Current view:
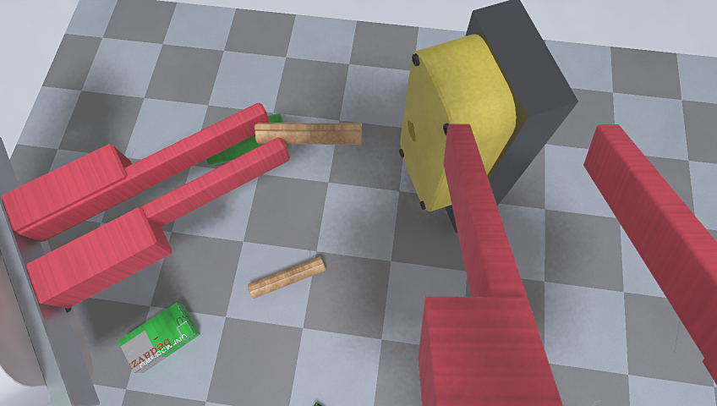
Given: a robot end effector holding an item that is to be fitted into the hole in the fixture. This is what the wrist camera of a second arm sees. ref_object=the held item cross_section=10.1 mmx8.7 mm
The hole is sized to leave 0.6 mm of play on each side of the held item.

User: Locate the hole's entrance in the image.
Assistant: [411, 131]
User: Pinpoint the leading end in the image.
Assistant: [361, 133]
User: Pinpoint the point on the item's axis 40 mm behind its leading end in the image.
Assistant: [264, 133]
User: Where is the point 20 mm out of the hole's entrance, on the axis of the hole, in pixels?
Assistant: [368, 144]
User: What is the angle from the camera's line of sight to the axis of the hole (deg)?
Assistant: 76°
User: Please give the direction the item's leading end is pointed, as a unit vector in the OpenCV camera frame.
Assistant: [1.00, 0.01, -0.03]
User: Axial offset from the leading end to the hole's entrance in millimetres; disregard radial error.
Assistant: 22.9 mm
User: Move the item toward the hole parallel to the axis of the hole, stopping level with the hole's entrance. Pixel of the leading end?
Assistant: [414, 117]
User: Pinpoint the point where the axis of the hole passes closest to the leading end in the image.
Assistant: [361, 146]
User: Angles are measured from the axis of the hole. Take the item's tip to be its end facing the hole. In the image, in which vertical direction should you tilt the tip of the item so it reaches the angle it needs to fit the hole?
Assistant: Up
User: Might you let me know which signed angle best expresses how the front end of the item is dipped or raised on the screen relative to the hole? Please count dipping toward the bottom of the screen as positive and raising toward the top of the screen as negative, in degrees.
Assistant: +17°
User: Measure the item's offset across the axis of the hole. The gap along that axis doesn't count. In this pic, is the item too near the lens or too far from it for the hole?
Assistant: Too near
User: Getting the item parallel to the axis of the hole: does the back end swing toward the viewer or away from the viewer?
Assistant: Toward
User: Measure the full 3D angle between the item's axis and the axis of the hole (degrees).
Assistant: 20°
